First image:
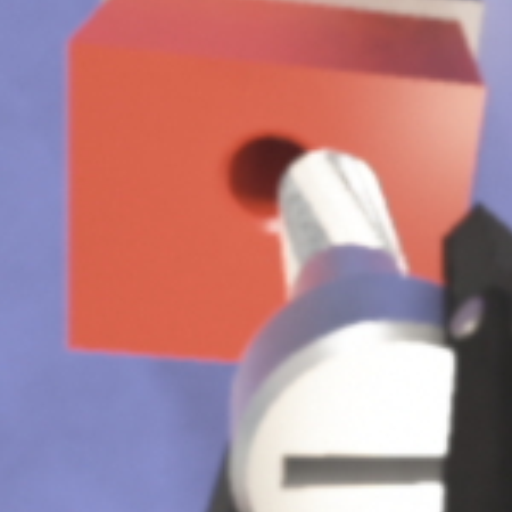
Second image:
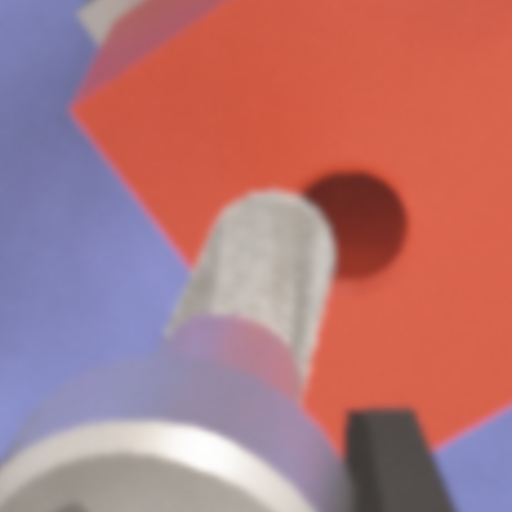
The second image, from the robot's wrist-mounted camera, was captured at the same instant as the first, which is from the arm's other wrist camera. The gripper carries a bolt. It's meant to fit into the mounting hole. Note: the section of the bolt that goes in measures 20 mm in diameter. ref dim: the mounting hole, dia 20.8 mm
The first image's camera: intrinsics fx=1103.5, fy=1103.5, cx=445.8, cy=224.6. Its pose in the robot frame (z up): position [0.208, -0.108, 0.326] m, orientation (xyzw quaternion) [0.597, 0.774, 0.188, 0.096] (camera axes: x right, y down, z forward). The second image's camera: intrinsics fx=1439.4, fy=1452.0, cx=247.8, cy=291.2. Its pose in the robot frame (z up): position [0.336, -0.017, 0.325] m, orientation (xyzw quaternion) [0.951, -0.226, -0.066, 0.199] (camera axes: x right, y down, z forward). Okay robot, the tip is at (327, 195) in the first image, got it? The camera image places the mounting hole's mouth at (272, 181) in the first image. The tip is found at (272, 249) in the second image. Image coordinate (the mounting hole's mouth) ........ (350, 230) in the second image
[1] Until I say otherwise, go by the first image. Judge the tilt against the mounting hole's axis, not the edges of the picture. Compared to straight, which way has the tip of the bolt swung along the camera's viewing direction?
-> Away from the camera
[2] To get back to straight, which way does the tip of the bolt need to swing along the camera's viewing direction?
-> Toward the camera
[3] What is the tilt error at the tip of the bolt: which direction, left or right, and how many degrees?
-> Left, 5.2°
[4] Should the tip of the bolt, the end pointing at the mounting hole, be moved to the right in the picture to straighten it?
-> Yes
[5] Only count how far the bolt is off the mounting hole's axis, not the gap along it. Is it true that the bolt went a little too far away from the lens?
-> No
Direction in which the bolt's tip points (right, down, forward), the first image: [-0.17, -0.36, 0.92]
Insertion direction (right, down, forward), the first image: [-0.08, -0.41, 0.91]
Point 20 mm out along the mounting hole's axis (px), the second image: (353, 277)
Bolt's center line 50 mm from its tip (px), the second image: (224, 386)
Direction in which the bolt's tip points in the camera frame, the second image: [0.14, -0.37, 0.92]
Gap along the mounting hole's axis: 22.7 mm
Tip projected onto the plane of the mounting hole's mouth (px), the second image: (275, 198)
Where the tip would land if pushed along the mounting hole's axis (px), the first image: (329, 156)
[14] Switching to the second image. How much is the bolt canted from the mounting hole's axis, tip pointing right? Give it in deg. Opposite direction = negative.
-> 5.7
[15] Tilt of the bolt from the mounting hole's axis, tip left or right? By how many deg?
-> Right, 5.7 deg
